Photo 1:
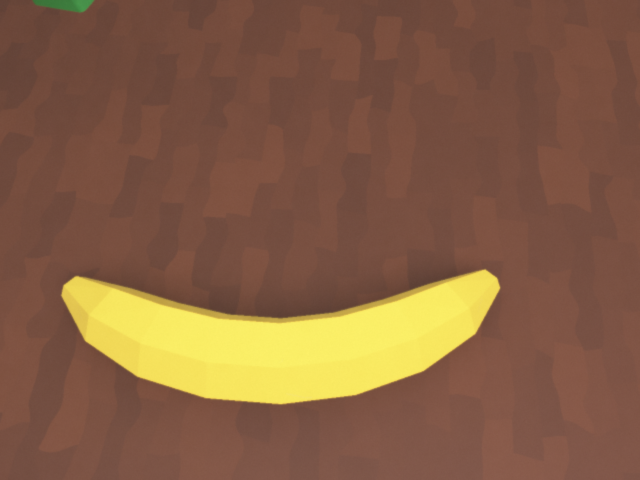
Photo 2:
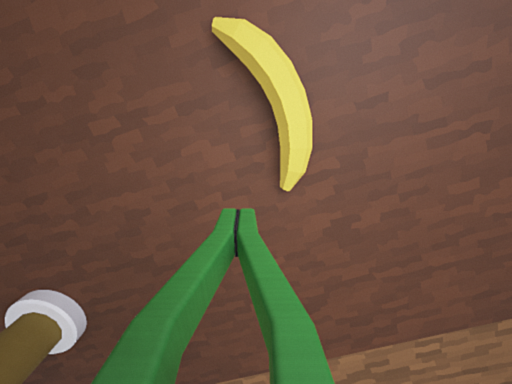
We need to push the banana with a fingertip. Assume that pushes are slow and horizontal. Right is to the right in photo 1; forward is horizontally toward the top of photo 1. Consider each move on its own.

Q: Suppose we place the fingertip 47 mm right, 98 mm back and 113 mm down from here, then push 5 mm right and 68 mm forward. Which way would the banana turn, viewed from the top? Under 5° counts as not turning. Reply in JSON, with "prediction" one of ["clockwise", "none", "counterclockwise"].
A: {"prediction": "clockwise"}

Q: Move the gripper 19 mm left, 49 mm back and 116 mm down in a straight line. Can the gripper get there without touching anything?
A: No.

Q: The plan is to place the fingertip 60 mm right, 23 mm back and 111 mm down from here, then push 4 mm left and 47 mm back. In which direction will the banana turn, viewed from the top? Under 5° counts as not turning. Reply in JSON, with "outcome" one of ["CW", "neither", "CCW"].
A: {"outcome": "CW"}

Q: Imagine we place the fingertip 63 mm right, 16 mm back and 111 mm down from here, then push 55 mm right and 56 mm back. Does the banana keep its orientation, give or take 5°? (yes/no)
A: no

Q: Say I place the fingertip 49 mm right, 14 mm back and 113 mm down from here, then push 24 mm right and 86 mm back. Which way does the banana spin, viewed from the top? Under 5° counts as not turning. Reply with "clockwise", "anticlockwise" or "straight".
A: clockwise
